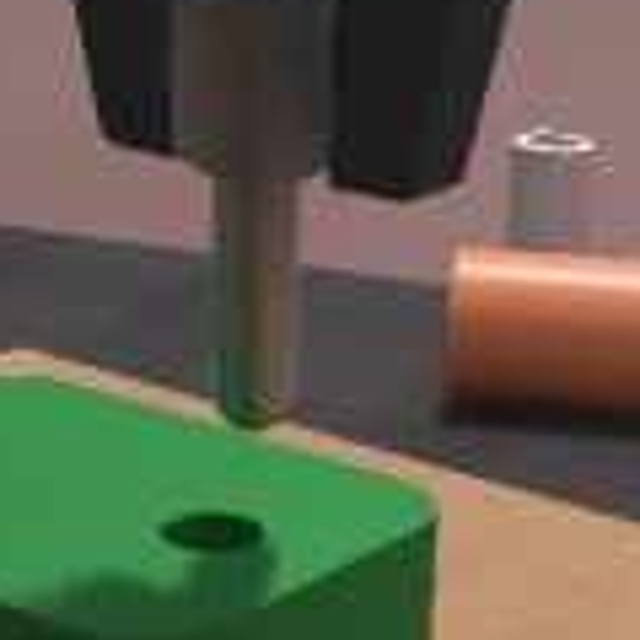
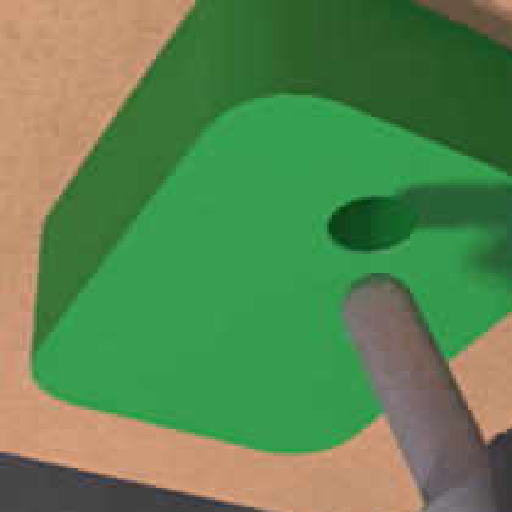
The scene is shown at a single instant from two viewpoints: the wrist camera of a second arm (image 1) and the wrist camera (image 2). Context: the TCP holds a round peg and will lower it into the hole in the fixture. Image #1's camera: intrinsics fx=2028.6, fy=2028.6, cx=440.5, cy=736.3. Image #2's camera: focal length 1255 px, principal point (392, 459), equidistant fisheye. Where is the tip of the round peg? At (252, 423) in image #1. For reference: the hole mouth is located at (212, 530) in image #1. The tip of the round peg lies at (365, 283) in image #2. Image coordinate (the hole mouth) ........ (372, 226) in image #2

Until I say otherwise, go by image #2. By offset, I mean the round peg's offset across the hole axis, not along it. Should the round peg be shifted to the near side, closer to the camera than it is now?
No

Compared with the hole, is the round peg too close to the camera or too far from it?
Too close

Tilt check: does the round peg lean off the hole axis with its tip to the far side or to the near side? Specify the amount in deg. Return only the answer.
1° to the far side

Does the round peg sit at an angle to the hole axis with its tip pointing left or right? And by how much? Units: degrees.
16° left

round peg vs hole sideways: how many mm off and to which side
1.4 mm, left

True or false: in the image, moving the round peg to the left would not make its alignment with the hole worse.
False
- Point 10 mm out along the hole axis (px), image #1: (211, 433)
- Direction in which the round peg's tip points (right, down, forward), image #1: [-0.08, 0.72, 0.69]
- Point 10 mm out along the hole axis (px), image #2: (380, 298)
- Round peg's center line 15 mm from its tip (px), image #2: (418, 394)
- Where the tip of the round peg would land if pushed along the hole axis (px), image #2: (358, 206)
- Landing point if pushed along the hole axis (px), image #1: (251, 526)
